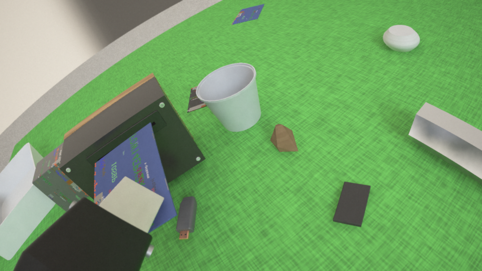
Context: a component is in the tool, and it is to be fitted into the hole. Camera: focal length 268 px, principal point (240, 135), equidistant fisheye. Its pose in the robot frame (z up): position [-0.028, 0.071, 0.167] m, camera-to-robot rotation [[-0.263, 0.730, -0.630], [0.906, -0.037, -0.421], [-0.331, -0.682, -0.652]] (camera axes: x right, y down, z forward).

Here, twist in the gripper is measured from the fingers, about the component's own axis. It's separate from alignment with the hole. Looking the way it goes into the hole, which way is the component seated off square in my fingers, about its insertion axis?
Clockwise
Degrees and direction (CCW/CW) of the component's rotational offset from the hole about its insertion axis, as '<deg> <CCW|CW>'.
4 CCW
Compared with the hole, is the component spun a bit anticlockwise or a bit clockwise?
anticlockwise
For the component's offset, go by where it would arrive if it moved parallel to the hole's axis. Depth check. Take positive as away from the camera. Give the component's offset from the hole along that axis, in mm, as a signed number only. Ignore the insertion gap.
-6.5
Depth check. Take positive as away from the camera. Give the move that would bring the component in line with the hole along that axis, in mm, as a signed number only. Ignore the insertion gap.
+6.5
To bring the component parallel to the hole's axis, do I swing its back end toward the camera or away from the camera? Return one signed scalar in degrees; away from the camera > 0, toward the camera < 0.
-2
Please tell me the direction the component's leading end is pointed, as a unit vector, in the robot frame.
[-0.75, -0.66, 0.00]
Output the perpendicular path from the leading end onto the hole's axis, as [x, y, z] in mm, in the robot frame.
[0.1, -0.1, -7.2]
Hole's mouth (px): (125, 142)
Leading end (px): (121, 143)
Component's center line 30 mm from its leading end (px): (123, 169)
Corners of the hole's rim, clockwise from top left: (97, 160), (154, 121), (156, 123), (99, 162)
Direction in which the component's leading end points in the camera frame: [-0.40, -0.53, 0.75]
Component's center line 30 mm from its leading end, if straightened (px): (125, 168)
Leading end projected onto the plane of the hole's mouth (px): (120, 135)
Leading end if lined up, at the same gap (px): (127, 150)
